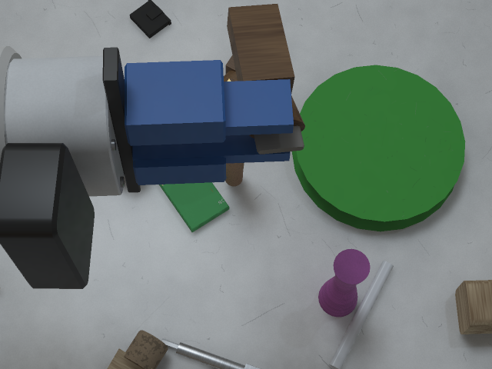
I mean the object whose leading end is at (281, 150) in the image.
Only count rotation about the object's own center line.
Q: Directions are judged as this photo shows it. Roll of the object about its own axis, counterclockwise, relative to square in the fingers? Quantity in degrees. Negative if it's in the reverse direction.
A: -4.3
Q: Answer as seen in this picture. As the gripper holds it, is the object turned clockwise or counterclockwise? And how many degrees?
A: clockwise, 4.3°
